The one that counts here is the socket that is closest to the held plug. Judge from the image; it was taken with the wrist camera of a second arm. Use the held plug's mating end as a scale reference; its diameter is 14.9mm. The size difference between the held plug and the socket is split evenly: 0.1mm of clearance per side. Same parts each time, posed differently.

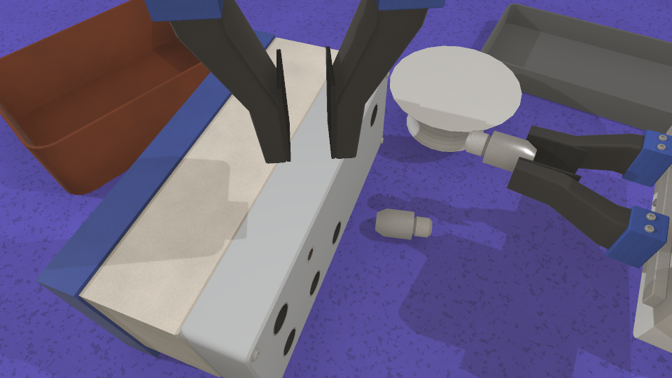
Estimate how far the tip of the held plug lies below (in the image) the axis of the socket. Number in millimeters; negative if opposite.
1.2

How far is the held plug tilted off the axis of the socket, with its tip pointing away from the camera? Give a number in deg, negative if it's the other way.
8

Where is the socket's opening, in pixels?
(374,115)

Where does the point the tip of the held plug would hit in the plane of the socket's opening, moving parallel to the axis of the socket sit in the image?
(373,117)

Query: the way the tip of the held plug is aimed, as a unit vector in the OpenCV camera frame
[-0.87, -0.35, 0.35]

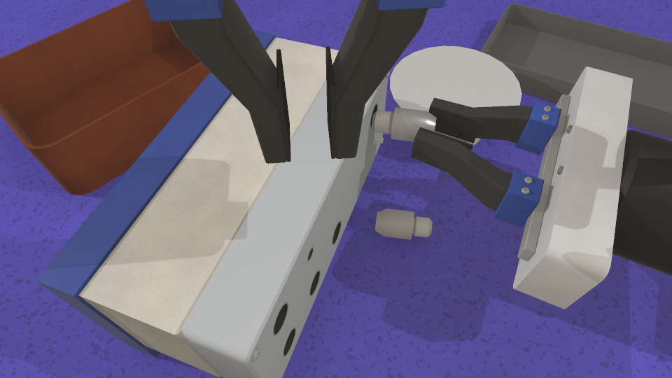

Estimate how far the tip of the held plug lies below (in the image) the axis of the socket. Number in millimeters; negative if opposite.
3.6

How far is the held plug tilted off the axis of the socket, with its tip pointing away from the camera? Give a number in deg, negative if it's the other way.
-3

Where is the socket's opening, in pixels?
(374,115)

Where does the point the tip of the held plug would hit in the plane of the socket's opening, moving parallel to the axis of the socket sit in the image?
(372,120)

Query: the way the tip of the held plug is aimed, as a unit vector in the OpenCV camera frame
[-0.97, -0.15, 0.20]

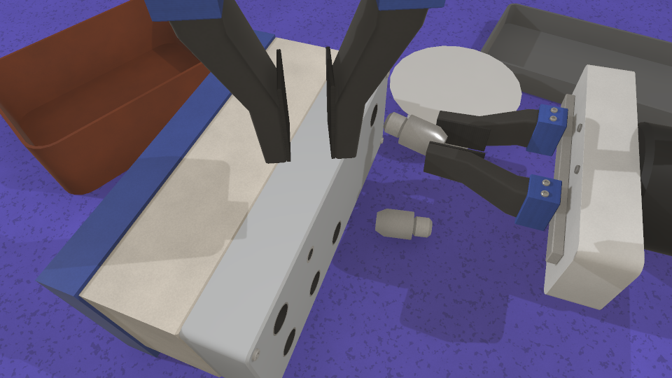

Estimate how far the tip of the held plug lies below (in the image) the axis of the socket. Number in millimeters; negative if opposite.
1.5

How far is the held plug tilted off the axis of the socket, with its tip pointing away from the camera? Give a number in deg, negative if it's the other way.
2

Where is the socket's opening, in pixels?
(374,115)

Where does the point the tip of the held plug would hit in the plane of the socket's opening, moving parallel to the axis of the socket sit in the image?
(373,117)

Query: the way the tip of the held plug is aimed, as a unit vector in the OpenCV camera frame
[-0.87, -0.44, 0.23]

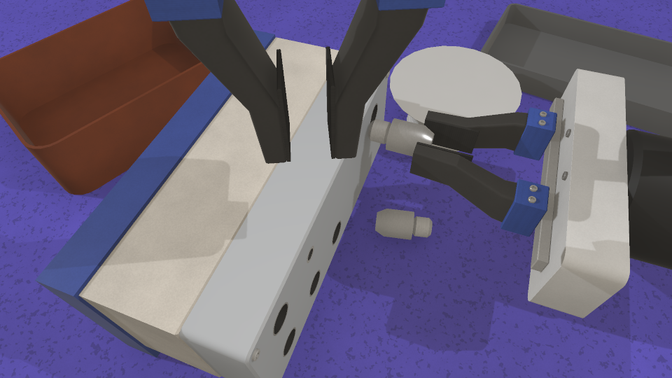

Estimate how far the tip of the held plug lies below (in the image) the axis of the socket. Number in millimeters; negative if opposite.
9.4

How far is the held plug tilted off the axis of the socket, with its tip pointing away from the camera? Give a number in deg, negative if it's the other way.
0

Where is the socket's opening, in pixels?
(374,115)

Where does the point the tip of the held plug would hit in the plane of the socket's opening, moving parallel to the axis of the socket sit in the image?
(368,128)

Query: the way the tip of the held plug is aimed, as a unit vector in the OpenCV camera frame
[-0.94, -0.27, 0.23]

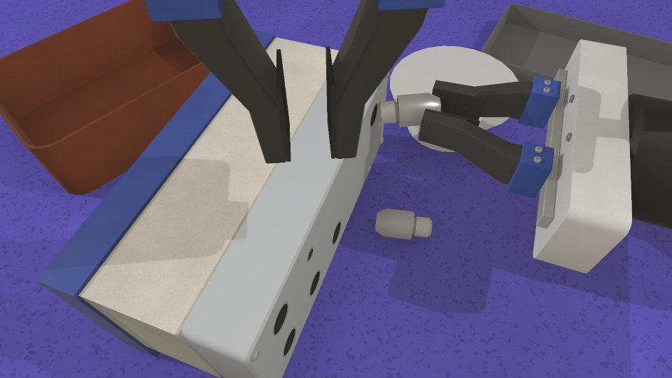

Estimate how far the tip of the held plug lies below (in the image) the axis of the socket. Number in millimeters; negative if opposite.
-2.2

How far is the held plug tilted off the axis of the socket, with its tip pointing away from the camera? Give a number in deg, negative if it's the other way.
-11

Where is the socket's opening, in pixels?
(374,115)

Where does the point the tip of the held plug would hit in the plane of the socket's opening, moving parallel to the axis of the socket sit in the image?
(374,112)

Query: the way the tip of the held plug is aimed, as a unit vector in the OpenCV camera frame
[-0.99, 0.06, 0.10]

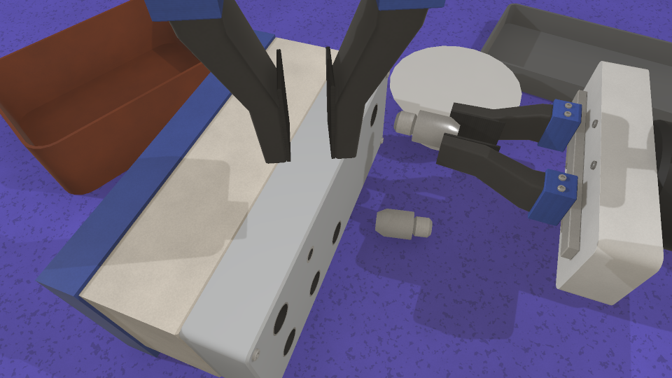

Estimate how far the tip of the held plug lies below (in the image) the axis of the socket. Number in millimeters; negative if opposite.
0.0

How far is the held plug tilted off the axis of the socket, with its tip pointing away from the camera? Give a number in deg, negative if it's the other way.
0

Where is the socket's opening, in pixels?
(374,115)

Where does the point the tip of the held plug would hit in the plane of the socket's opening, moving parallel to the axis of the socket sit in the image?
(374,115)

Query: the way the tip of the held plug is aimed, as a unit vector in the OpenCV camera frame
[-0.94, -0.27, 0.23]

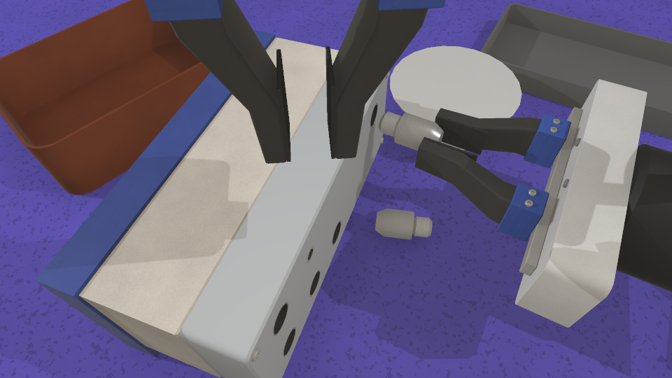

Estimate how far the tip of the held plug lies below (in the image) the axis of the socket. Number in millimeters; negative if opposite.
2.4

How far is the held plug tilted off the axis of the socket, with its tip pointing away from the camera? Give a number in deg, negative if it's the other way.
6

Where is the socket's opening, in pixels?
(374,115)

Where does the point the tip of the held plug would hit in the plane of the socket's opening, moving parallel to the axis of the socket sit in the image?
(373,119)

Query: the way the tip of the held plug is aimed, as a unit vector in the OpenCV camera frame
[-0.88, -0.37, 0.31]

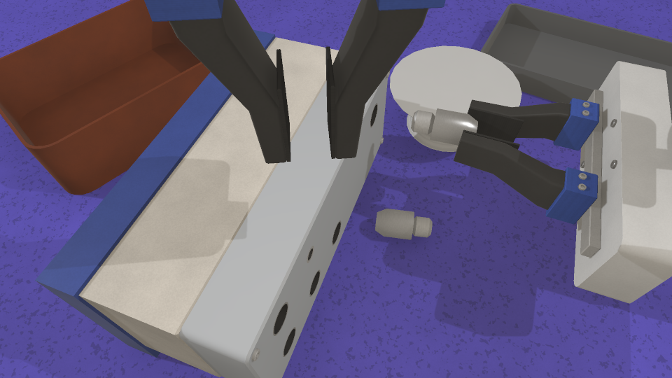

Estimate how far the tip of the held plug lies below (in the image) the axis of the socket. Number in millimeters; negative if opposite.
-2.8

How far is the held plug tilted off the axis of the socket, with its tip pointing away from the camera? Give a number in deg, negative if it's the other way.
-3

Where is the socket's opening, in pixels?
(374,115)

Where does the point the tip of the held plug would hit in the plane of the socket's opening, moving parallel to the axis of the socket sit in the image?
(375,111)

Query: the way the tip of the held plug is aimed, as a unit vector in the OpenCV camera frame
[-0.96, -0.22, 0.19]
